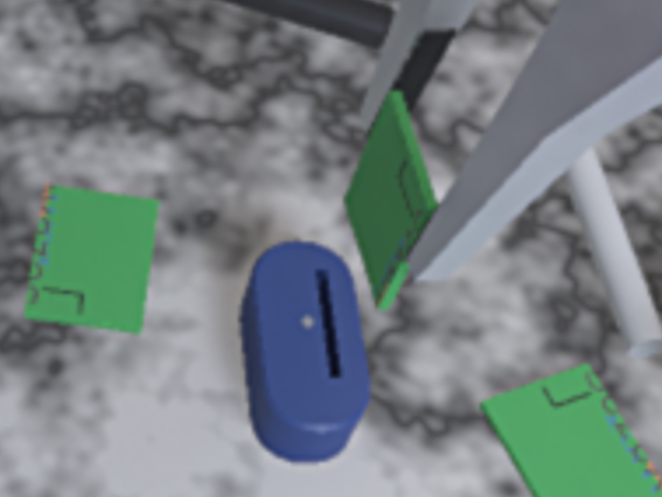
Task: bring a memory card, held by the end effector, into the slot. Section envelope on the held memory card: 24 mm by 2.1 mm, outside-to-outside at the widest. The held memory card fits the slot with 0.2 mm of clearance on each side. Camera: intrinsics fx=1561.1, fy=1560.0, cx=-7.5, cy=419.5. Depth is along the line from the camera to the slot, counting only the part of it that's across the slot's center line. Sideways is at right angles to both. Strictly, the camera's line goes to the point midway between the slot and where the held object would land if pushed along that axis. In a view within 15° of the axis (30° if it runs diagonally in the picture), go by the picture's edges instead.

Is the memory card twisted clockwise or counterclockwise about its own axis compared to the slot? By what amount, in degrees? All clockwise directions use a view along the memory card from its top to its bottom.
Counterclockwise, 8 degrees

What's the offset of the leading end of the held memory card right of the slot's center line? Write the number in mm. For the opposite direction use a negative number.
1.3

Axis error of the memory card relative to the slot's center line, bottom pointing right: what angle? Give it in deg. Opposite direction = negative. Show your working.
Bottom at (364, 254)
30 mm back along its center line: (410, 156)
If it were straight, that would be at (406, 155)
The difference has a component of 3.7 px right
At about 6.16 px/mm, that's 3.7 / 6.16 = 0.6 mm
Its top leans asin(0.6 / 30) = 1° that way, so its bottom points left
Final answer: -1

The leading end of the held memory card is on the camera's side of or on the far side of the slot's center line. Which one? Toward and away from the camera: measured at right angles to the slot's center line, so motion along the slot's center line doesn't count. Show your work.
Bottom at (364, 254), slot at (328, 322)
Gap along the axis ≈ 18.0 mm
Pushed straight in, it lands at (343, 305)
Its miss has a component of 21.7 px away from the camera
Scale that way ≈ 4.4 px/mm
Offset = 21.7 / 4.4 = 4.9 mm
Final answer: Far side
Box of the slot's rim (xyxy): [314, 268, 342, 378]
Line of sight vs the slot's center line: 33 degrees
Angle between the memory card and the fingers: 5 degrees
